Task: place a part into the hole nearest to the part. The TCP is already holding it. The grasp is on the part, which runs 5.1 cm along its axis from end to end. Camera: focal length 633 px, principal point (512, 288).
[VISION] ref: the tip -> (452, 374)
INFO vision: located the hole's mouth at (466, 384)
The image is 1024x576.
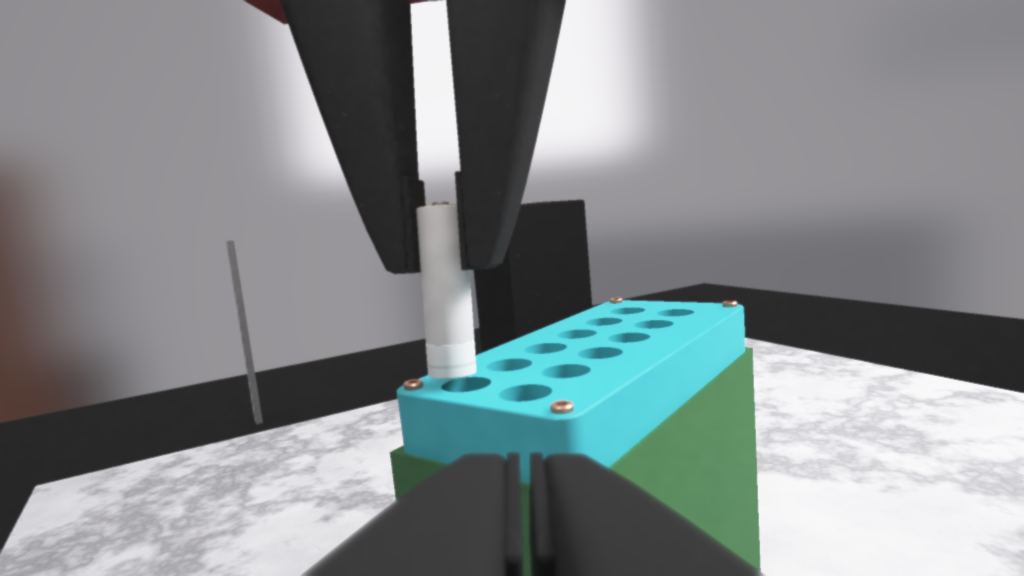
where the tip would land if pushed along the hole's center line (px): (453, 384)
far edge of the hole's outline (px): (465, 377)
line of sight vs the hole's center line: 73°
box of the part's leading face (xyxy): [428, 369, 476, 379]

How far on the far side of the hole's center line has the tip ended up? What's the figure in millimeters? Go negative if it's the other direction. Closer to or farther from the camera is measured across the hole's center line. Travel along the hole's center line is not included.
+1.5
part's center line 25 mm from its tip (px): (446, 291)
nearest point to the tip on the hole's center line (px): (465, 374)
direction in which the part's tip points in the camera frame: [0.06, 1.00, 0.06]

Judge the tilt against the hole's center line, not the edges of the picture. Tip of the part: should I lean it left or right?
Right.

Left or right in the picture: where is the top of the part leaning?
Right
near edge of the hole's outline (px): (467, 391)

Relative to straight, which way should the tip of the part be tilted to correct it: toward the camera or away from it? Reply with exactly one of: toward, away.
away

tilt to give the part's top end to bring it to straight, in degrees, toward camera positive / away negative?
+5°
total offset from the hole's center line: 4.1 mm
